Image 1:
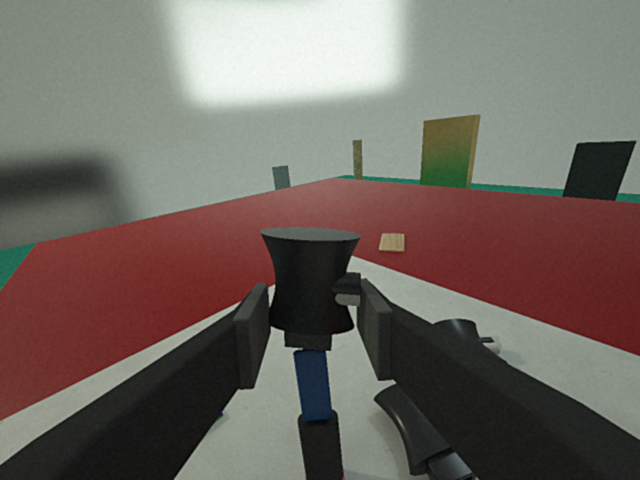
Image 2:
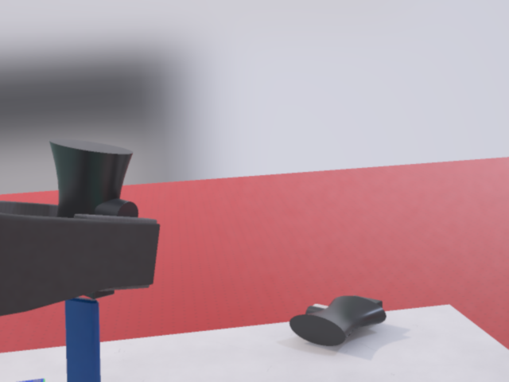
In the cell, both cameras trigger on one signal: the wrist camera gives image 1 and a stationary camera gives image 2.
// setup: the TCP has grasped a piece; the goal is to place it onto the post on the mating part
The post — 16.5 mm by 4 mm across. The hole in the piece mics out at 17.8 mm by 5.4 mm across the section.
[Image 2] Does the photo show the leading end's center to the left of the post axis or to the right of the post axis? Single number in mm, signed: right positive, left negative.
+1.6
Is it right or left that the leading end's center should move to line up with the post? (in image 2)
Left
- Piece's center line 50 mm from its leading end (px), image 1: (309, 248)
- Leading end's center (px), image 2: (85, 289)
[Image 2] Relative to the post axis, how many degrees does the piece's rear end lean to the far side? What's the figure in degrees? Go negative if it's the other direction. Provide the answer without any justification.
-6
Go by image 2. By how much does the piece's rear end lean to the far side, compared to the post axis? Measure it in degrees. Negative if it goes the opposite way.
-6
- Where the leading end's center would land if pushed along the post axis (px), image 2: (85, 297)
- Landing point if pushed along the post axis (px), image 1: (309, 346)
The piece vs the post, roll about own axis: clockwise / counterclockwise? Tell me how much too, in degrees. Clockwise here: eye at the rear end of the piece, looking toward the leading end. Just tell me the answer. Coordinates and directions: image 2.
Clockwise, 9°
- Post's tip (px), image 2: (81, 298)
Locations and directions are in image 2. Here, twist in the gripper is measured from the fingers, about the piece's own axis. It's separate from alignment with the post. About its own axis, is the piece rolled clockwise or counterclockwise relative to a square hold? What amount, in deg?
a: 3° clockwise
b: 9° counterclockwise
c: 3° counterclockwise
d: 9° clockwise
d
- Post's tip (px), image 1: (309, 349)
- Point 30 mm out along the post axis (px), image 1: (302, 295)
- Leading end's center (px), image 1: (309, 342)
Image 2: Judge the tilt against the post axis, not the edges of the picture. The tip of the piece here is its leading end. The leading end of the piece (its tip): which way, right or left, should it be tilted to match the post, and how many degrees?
Right, 3°
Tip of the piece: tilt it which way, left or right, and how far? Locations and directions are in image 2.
3° to the right
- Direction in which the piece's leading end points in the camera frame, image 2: [-0.07, 0.98, 0.18]
